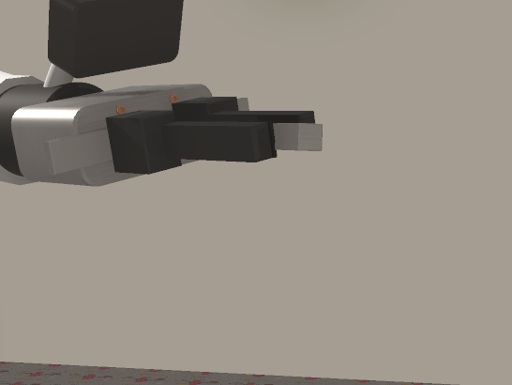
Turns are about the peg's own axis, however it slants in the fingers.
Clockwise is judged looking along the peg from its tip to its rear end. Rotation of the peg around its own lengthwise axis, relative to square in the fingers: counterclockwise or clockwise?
Clockwise
